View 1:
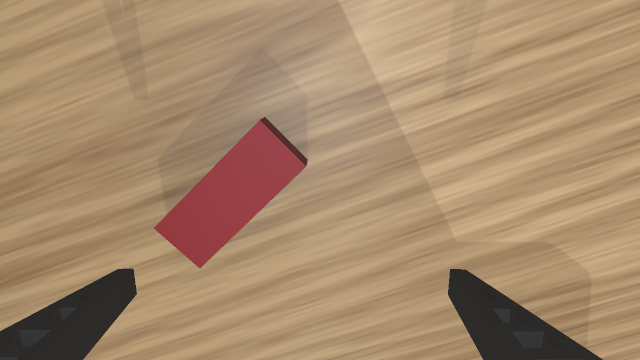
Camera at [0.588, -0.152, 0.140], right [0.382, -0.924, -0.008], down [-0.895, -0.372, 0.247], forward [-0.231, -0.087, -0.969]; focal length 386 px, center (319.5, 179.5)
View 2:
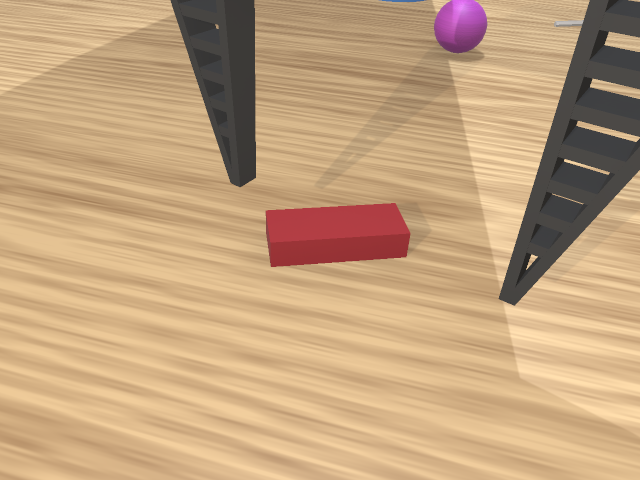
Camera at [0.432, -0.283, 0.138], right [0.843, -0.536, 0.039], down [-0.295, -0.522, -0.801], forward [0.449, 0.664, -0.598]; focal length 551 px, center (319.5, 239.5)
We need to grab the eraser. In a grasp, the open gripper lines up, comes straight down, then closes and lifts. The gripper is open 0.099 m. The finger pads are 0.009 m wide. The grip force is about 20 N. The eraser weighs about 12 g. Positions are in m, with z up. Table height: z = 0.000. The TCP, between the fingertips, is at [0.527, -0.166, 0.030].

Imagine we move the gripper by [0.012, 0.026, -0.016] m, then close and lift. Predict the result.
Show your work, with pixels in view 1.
Open fingertips: [93, 203] and [382, 203]
Their height above the table: 0.015 m
Way in: clear.
Between the pads: nothing. They close 0.003 m short of it.
Answer: The fingers miss it, and close on air.
